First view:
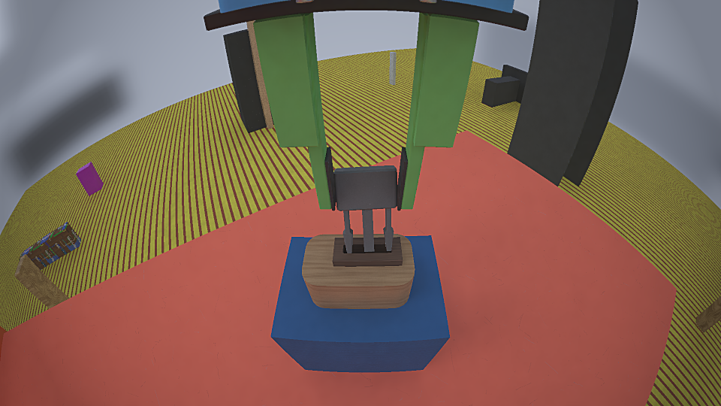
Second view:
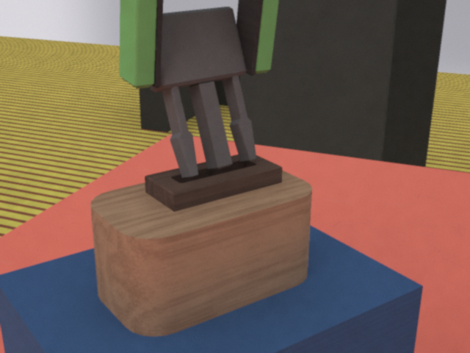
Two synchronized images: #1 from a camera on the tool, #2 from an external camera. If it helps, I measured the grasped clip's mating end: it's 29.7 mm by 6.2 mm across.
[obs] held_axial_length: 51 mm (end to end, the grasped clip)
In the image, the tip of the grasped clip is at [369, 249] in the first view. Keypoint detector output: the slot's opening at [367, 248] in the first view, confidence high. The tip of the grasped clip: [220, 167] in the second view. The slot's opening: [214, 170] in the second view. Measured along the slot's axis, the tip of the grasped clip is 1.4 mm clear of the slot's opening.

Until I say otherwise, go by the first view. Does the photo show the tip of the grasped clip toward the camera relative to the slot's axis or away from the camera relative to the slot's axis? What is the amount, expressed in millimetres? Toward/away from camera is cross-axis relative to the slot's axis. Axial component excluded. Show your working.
The first view: lower end at [369, 249], slot at [367, 248]
The second view: lower end at [220, 167], slot at [214, 170]
Let g be the gap along the axis, d the offset away from the first view's camera, and s the offset to the right in the first view
s ≈ 1.0 mm
In the first view it looks -0.5 mm out along the axis: 0.61 g + 0.8 d = -0.5
In the second view it looks 1.0 mm out along the axis: 0.93 g + 0.29 d + 0.2 s = 1.0
Solving: g = 1.4 mm, d = -1.7 mm
Answer: toward, 1.7 mm
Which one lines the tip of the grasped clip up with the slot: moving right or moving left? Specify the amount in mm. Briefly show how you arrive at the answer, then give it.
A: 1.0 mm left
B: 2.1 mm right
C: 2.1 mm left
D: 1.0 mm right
Lower end at [369, 249], slot at [367, 248]
Gap along the axis ≈ 1.4 mm
Pushed straight in, it lands at [369, 250]
Its miss has a component of 1.6 px right
Scale that way ≈ 1.63 px/mm
Offset = 1.6 / 1.63 = 1.0 mm
Answer: A
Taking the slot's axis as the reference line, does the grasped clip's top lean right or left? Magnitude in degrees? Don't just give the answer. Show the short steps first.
Lower end at [369, 249]
50 mm back along its center line: [365, 169]
If it were straight, that would be at [367, 185]
The difference has a component of 2.4 px left
At about 1.98 px/mm, that's 2.4 / 1.98 = 1.2 mm
Its top leans asin(1.2 / 50) = 1° that way, so its lower end points right
Answer: left, 1°
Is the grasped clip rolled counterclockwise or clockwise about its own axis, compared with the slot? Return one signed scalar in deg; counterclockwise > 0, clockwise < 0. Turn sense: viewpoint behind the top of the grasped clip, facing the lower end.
2
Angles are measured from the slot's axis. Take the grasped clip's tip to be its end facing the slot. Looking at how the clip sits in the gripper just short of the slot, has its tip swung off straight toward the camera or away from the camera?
Its tip has swung 21° toward the camera.
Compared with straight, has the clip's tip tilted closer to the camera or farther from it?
Closer to the camera.
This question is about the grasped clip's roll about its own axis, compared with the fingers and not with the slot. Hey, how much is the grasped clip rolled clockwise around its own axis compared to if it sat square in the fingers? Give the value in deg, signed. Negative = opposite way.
-2
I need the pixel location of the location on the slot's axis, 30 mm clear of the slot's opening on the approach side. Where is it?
[366, 214]
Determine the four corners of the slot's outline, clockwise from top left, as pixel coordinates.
[343, 244], [391, 243], [392, 252], [342, 253]
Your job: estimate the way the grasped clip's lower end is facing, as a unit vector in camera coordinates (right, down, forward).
[0.05, 0.93, 0.36]
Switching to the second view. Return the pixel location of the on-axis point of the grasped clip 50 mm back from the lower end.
[185, 15]
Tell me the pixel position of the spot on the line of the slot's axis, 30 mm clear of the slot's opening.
[214, 80]
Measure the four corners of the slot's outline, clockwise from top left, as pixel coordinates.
[169, 177], [245, 159], [257, 164], [180, 183]
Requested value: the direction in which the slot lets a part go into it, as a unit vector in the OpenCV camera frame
[0.00, 0.93, 0.38]
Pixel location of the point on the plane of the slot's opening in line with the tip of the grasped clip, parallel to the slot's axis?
[220, 171]
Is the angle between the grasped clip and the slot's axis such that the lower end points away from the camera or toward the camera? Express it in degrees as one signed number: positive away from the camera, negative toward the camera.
-16
